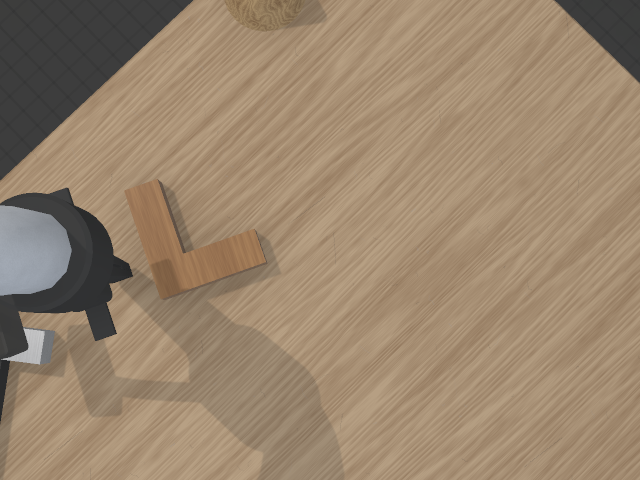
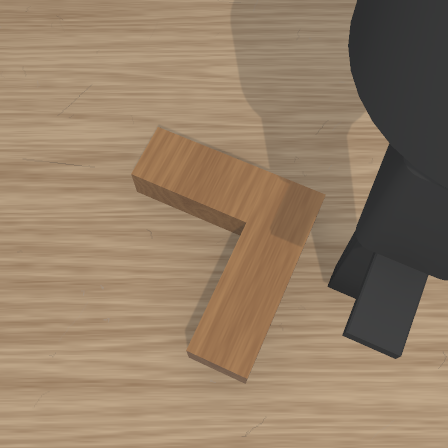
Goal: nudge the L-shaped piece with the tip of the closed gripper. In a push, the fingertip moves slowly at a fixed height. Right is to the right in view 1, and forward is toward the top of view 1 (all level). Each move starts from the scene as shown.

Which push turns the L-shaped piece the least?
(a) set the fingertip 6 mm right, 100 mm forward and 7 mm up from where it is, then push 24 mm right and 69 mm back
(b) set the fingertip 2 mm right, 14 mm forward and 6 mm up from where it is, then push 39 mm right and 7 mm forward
(b)

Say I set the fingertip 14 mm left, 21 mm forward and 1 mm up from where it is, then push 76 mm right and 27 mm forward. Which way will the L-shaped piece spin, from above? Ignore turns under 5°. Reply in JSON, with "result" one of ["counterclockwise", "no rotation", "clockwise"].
{"result": "clockwise"}
